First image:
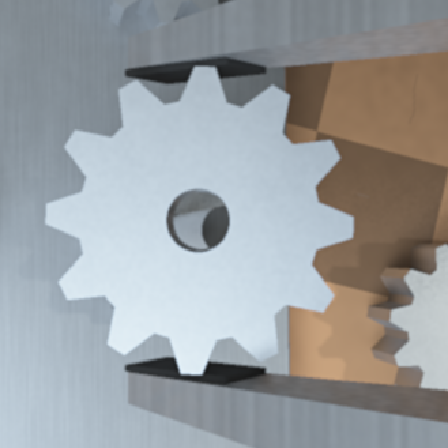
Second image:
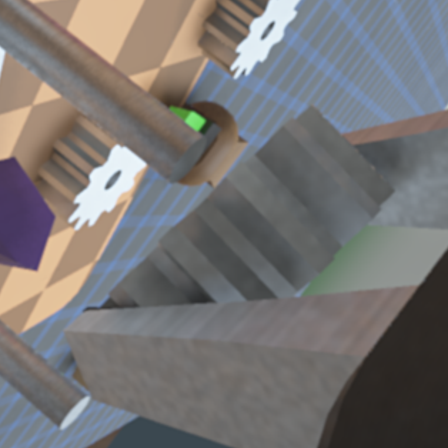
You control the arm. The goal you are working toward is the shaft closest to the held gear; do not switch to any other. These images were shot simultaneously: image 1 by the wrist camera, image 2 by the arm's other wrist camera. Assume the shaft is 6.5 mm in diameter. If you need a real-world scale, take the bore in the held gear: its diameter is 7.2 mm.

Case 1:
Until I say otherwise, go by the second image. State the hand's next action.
Tilt the held gear's rear end 8 degrees up in the image and 9 degrees towards the camera, pivoting on its leading end. Move the held gear 3.6 mm up in the image and 1.9 mm towards the camera. Then slide it straight on.
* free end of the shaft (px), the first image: (225, 230)
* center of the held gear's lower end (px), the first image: (202, 220)
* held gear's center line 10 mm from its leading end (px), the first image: (199, 220)
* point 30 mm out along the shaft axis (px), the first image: (285, 225)
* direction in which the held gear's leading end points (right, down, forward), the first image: [0.06, 0.00, 1.00]
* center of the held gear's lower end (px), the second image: (201, 213)
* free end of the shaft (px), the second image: (188, 160)
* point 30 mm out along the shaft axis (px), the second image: (402, 330)
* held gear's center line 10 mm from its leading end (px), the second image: (263, 277)
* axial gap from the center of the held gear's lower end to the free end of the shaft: 4.5 mm
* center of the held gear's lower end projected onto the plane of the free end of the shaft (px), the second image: (171, 188)
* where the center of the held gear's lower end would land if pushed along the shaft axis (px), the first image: (195, 221)
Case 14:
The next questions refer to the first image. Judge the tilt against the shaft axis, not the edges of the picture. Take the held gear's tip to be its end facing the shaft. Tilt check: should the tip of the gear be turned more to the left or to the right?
left
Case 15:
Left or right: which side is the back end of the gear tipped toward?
Left
